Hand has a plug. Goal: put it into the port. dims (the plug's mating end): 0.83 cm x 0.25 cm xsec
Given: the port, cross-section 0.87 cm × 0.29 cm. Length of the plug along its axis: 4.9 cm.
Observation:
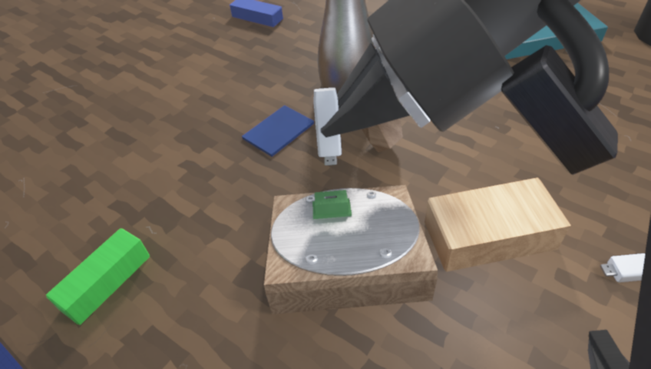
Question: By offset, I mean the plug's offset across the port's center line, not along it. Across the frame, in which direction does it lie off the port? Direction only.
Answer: right

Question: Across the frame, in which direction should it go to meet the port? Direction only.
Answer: left

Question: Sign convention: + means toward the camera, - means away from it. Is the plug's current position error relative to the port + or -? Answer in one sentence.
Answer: The error is -.

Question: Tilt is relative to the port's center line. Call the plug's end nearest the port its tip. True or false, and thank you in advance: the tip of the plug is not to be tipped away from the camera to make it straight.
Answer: False
